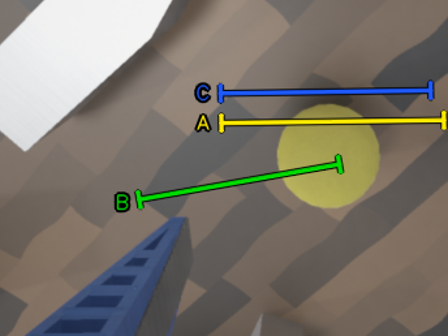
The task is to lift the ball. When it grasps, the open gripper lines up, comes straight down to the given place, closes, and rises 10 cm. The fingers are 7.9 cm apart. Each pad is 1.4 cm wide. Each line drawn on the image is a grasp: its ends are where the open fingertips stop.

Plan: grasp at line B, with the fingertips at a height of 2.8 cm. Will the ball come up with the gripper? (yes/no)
no
